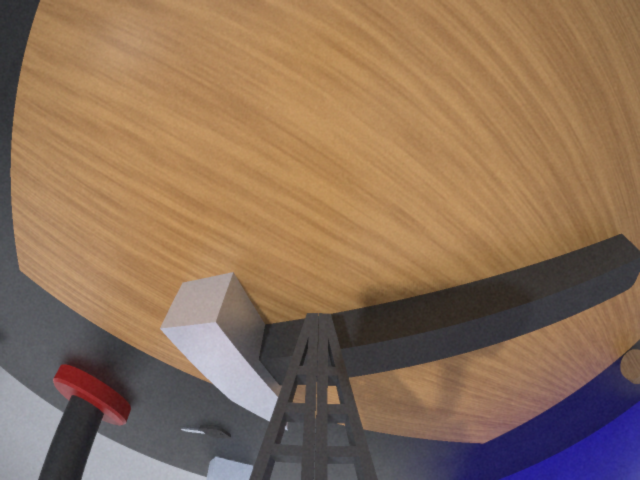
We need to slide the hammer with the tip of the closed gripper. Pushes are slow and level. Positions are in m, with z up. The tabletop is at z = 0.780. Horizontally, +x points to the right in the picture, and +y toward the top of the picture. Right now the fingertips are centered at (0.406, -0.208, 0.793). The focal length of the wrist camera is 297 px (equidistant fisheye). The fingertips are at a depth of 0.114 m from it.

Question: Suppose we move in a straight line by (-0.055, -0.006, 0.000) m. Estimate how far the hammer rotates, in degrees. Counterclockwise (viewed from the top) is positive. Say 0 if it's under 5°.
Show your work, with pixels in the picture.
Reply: The push goes from (318, 317) to (192, 320).
In the picture, it goes mostly left.
The center of mass is at (267, 357).
The push's line passes above the center of mass.
Pushing left, above the center of mass, turns it counterclockwise.
Answer: 30
